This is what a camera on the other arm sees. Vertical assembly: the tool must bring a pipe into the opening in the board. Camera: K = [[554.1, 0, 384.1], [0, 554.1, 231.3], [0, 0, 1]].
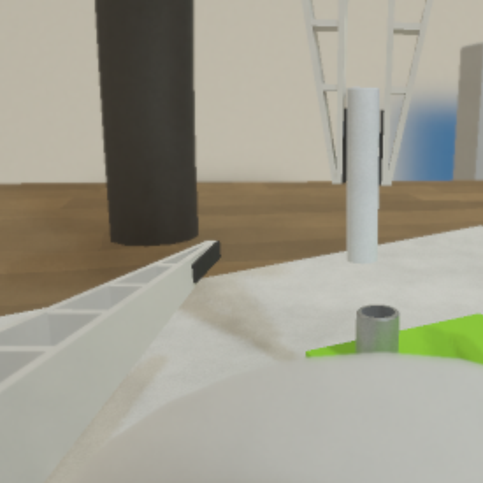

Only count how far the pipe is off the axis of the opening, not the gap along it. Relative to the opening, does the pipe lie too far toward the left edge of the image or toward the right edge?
It lies too far toward the left edge.
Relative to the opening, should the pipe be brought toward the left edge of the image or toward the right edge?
It should be brought toward the right edge.
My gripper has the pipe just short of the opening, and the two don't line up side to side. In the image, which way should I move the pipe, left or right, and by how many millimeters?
Right, 5 mm
